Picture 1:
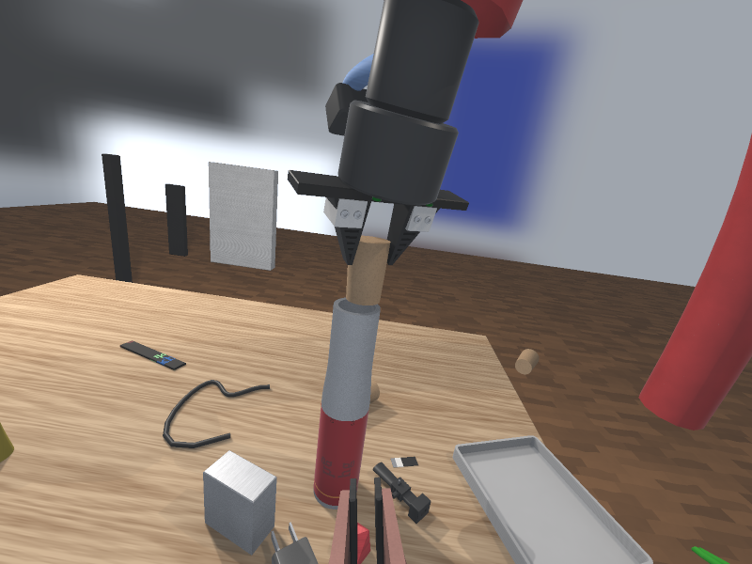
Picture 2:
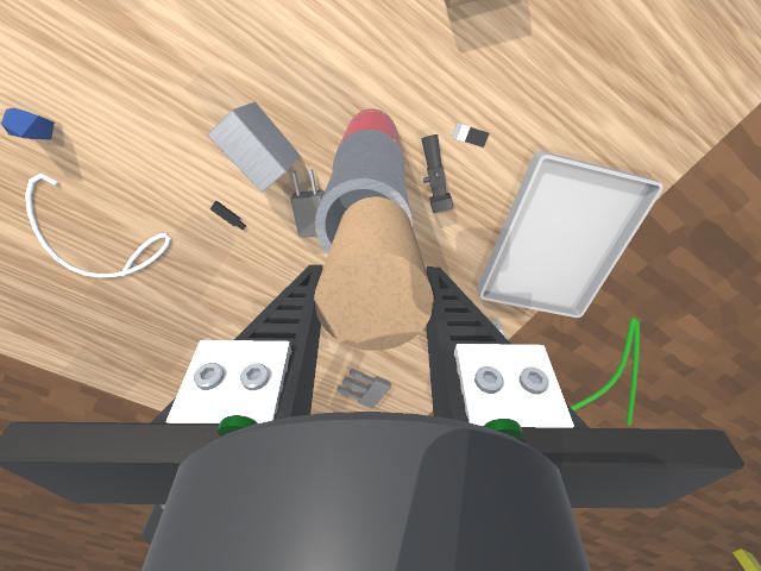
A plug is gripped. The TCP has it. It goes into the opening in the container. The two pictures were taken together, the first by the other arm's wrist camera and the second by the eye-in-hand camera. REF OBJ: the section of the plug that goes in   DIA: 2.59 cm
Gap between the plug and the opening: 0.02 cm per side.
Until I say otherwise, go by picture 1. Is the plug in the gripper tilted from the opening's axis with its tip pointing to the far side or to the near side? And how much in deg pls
near side, 1 degree
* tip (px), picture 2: (375, 232)
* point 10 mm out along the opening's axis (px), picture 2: (362, 239)
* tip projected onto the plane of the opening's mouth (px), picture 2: (375, 227)
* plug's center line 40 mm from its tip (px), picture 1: (369, 243)
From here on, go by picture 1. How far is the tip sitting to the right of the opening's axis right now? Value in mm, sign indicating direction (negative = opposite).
+3.5
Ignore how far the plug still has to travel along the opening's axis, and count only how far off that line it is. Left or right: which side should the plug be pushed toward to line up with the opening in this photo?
left
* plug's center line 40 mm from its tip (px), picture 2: (374, 298)
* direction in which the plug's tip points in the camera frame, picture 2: [0.00, -0.51, 0.86]
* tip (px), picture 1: (362, 299)
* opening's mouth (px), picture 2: (363, 227)
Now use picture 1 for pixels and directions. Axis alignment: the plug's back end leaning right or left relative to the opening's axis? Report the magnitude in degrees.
0 degrees
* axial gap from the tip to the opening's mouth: 4.6 mm
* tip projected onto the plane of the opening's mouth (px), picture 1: (362, 305)
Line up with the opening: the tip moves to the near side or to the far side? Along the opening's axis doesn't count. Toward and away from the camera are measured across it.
near side
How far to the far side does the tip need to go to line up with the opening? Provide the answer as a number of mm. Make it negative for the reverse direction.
-1.9
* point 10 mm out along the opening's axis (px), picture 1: (358, 292)
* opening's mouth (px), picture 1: (357, 305)
